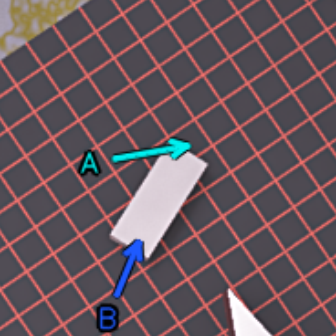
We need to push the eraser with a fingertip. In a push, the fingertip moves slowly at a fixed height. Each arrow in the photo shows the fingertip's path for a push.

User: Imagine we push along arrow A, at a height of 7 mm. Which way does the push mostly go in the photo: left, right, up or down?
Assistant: right

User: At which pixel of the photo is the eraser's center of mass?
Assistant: (158, 201)

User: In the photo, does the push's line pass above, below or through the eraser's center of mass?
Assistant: Above it

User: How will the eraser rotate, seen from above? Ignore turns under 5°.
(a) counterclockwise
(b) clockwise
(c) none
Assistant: b
